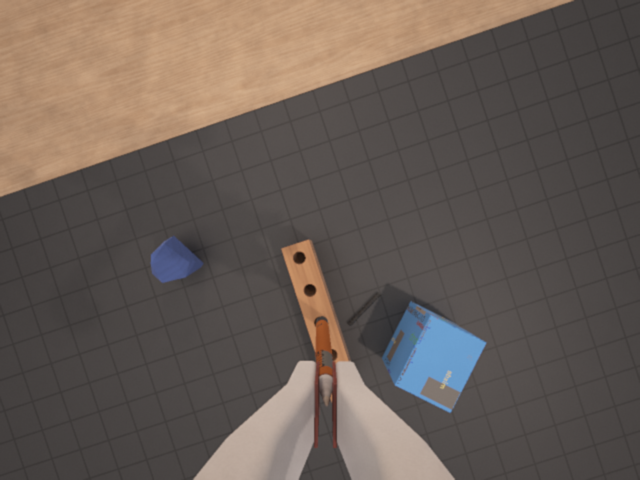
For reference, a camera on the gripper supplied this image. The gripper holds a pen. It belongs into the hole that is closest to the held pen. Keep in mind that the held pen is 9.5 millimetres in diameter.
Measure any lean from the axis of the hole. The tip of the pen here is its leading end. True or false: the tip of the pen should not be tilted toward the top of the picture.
True
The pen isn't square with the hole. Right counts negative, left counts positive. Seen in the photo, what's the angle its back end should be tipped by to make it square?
2°
